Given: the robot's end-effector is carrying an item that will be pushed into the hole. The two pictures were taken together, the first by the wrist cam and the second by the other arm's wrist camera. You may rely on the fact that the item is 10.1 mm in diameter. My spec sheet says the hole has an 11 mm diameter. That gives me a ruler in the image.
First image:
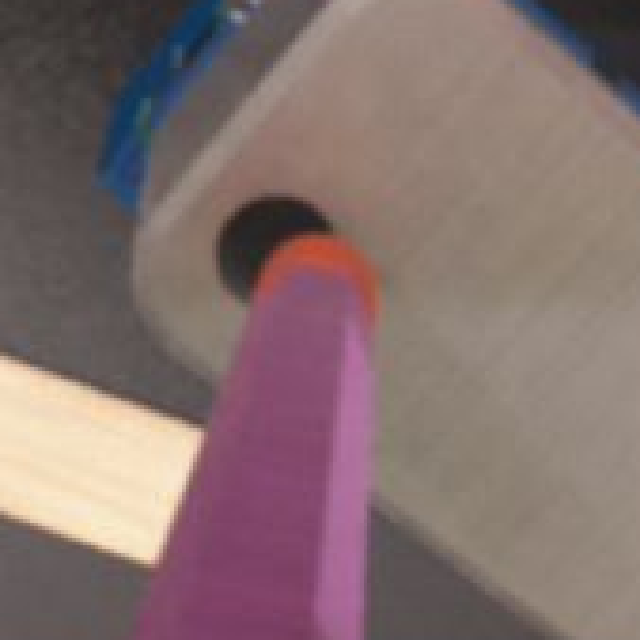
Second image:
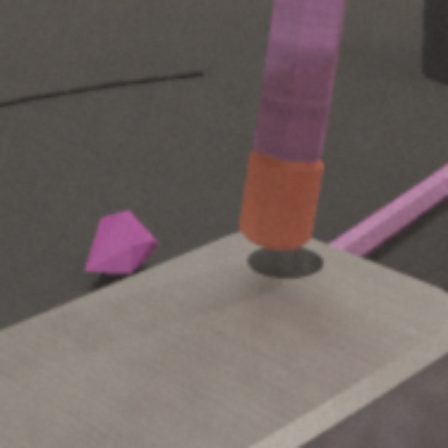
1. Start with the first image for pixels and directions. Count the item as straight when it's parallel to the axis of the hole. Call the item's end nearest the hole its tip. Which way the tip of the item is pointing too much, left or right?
It points too much to the right.
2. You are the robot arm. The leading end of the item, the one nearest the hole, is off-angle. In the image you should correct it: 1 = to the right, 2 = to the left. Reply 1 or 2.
2
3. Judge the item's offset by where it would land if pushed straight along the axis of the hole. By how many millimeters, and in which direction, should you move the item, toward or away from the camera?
2.1 mm toward the camera
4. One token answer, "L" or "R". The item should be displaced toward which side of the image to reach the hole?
L
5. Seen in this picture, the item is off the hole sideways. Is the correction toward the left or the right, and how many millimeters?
Toward the left, 3.1 mm
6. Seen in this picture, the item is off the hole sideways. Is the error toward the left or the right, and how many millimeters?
Toward the right, 3.1 mm
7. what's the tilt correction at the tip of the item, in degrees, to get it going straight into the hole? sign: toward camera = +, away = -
+8°
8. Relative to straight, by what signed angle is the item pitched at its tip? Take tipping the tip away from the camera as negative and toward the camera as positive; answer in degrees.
-8°
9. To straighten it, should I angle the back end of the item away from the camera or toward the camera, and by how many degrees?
Away from the camera, 8 degrees
